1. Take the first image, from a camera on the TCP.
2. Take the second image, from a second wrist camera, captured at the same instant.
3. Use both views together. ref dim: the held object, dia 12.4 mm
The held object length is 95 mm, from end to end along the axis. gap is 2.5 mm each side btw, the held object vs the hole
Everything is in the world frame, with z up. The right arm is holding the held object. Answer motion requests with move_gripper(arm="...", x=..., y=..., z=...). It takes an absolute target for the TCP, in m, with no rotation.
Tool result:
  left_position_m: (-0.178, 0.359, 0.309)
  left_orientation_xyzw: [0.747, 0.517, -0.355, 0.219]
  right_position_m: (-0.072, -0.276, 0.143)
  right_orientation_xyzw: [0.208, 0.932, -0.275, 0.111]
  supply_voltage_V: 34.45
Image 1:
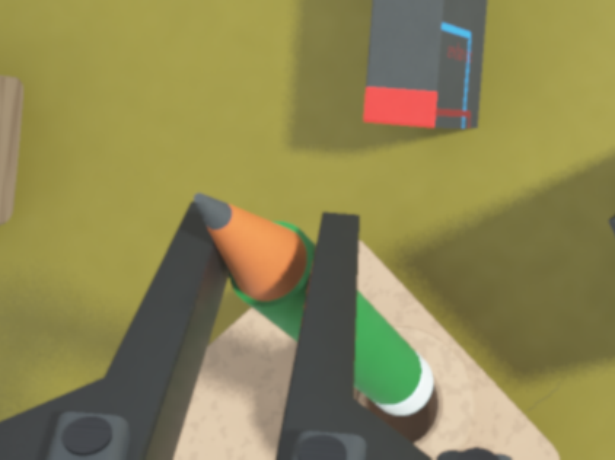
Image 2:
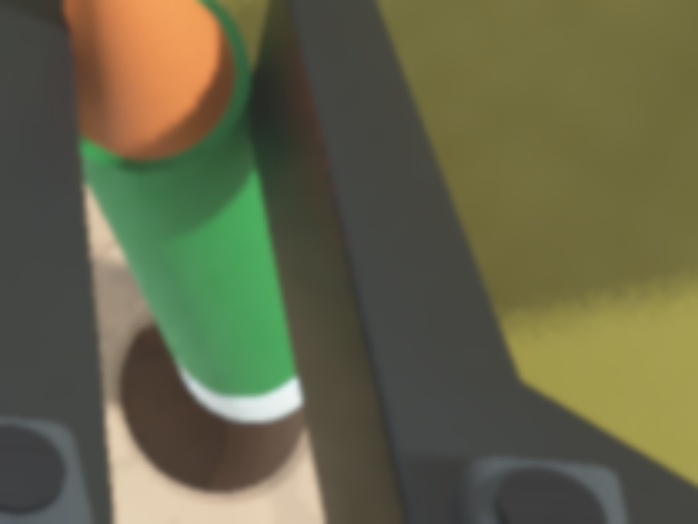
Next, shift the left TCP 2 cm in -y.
move_gripper(arm="left", x=-0.178, y=0.339, z=0.309)
